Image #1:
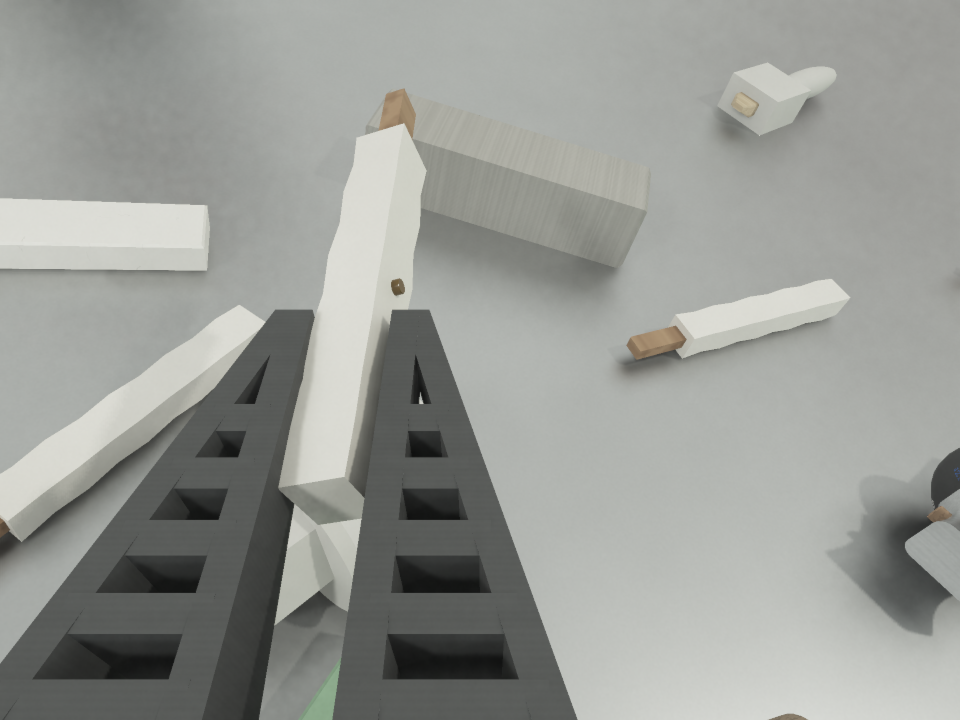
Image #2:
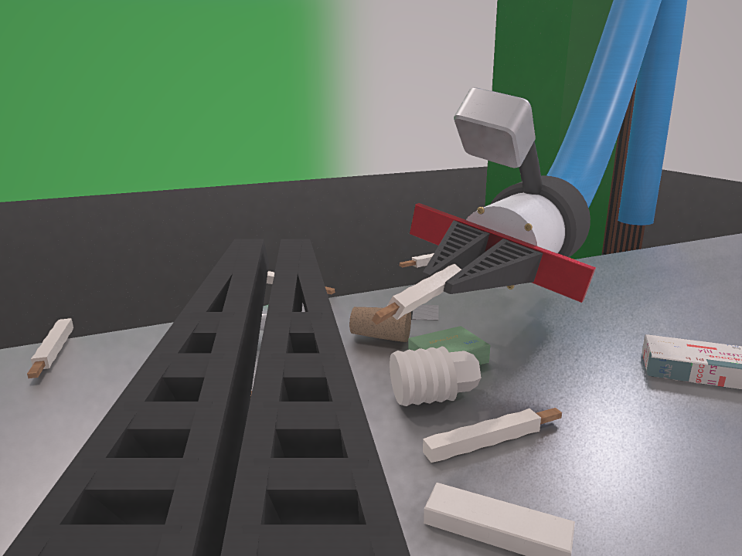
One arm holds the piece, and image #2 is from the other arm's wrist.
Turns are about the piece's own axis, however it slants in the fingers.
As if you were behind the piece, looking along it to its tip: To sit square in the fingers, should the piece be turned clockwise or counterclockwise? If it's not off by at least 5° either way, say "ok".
clockwise
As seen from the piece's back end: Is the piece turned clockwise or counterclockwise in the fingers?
counterclockwise
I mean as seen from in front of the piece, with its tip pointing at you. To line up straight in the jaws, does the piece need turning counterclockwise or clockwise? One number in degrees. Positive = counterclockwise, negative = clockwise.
19
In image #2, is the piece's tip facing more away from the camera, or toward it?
toward
